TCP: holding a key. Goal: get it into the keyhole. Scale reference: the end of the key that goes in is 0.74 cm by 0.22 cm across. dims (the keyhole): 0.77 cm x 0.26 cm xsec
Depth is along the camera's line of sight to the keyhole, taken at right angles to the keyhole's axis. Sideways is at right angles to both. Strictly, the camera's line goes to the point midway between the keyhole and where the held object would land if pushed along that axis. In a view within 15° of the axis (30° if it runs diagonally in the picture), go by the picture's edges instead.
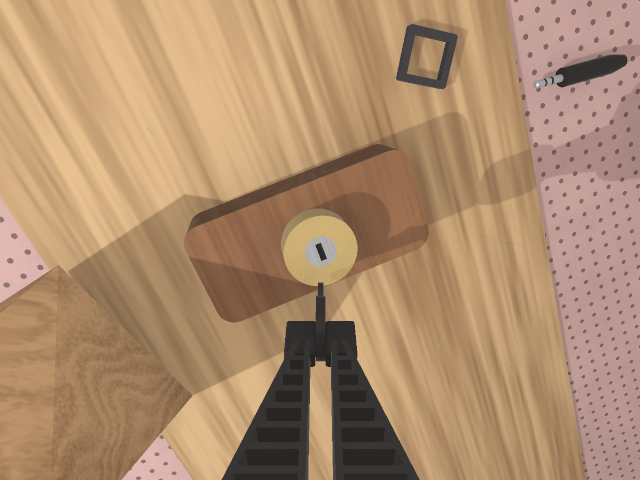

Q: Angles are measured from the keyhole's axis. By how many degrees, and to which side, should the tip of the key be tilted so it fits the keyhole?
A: 12° to the left
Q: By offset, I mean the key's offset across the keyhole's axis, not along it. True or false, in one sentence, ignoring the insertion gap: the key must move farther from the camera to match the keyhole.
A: False, it must not move farther from the camera.
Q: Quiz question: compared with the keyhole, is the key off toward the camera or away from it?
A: Away from it
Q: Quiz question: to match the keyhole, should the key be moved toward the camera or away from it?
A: Toward it
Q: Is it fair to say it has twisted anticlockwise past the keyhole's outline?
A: No
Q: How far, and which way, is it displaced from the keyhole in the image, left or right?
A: 6.1 mm left
